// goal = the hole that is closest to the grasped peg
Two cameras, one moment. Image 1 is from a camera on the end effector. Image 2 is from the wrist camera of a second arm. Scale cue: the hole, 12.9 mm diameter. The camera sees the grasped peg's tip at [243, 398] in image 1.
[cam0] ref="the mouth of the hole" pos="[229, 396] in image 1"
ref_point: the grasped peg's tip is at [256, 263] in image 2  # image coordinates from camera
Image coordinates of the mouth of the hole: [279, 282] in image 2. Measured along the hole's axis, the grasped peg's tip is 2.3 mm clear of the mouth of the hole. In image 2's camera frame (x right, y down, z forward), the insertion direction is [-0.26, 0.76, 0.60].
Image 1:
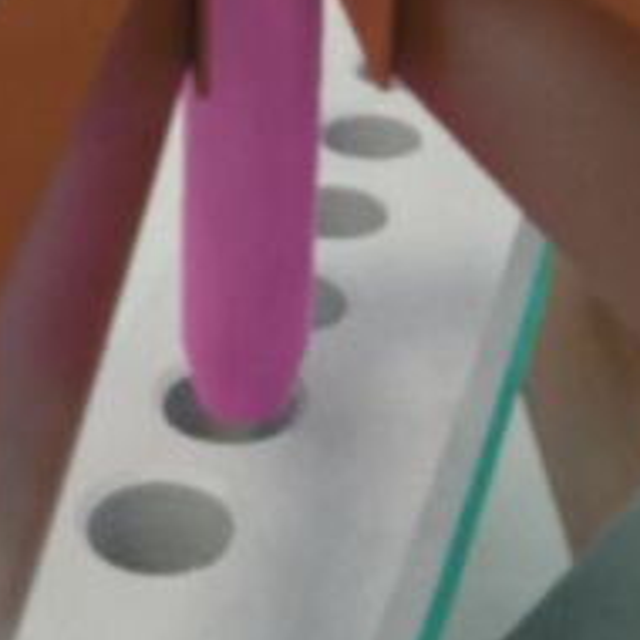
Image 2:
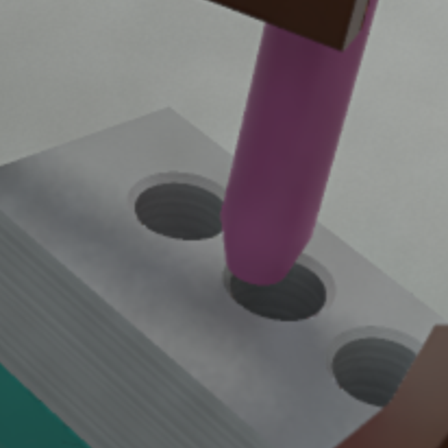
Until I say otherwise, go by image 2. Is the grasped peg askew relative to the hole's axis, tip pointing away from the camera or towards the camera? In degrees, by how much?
0°
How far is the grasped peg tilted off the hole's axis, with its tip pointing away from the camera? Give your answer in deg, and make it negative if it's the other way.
0
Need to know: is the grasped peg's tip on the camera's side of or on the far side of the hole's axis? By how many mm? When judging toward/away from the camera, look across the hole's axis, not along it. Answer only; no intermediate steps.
Far side, 0.1 mm
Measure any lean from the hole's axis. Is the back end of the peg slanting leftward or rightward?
It slants rightward.
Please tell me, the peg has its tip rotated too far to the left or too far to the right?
Too far to the left.
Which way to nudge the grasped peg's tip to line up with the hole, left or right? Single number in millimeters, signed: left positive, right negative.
-3.4
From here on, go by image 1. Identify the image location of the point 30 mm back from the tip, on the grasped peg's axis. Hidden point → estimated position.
[251, 110]
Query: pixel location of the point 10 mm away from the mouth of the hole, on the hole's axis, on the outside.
[233, 311]
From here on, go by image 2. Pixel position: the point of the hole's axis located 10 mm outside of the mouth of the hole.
[292, 223]
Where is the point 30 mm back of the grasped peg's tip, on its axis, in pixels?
[305, 75]
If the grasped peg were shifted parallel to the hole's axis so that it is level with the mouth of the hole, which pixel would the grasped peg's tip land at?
[254, 277]
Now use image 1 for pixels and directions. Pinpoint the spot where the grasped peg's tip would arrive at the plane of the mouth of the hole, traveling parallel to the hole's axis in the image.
[242, 416]
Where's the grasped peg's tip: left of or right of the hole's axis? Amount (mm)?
Right, 1.3 mm
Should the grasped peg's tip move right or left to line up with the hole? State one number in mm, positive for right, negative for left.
-1.3
